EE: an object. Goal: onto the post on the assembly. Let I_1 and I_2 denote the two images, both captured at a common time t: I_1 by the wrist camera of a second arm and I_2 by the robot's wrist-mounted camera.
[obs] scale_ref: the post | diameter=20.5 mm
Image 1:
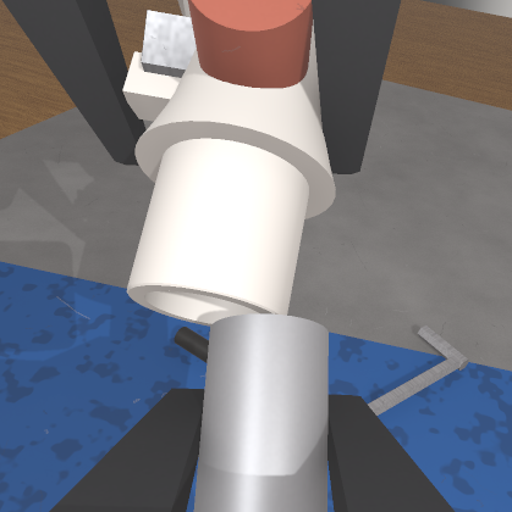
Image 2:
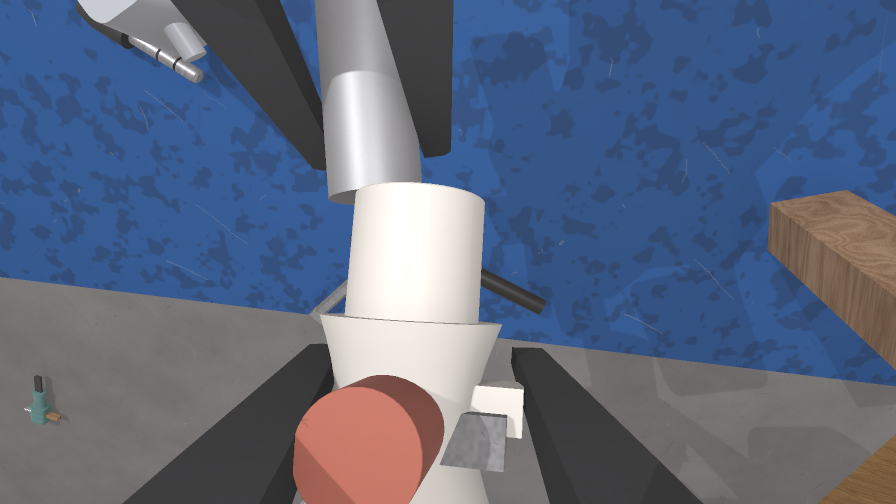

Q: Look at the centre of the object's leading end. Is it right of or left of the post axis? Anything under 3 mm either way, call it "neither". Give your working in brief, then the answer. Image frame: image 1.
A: Leading end at (206, 310), post at (269, 332)
Gap along the axis ≈ 2.2 mm
Pushed straight on, it lands at (205, 323)
Its miss has a component of 64.3 px left
Scale that way ≈ 5.9 px/mm
Offset = 64.3 / 5.9 = 10.9 mm
So: left

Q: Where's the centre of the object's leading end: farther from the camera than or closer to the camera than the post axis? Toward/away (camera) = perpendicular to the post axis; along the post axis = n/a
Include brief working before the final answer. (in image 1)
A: Image 1: leading end at (206, 310), post at (269, 332)
Image 2: leading end at (421, 199), post at (376, 197)
Let g be the gap along the axis, d the offset away from image 1's camera, and s the offset to the right in image 1
s ≈ -10.9 mm
In image 1 it looks 3.2 mm out along the axis: 0.96 g - 0.29 d - 0.02 s = 3.2
In image 2 it looks 1.0 mm out along the axis: 0.98 g + 0.17 d + 0.06 s = 1.0
Solving: g = 2.2 mm, d = -3.0 mm
So: closer

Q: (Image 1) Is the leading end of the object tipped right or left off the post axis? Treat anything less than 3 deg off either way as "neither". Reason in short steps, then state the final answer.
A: Leading end at (206, 310)
50 mm back along its center line: (262, 64)
If it were straight, that would be at (228, 76)
The difference has a component of 33.1 px right
At about 5.1 px/mm, that's 33.1 / 5.1 = 6.5 mm
Its rear end leans asin(6.5 / 50) = 7° that way, so its leading end points left
So: left

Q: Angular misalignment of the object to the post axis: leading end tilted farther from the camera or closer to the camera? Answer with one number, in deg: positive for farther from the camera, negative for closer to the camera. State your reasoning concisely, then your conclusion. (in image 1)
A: Leading end at (206, 310)
50 mm back along its center line: (262, 64)
If it were straight, that would be at (228, 76)
The difference has a component of 17.8 px closer to the camera
At about 3.62 px/mm, that's 17.8 / 3.62 = 4.9 mm
Its rear end leans asin(4.9 / 50) = 6° that way, so its leading end points farther from the camera
So: +6
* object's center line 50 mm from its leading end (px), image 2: (403, 448)
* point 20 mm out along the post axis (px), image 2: (383, 287)
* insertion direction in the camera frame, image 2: [-0.09, -0.99, 0.06]
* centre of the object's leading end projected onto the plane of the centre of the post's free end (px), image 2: (420, 188)
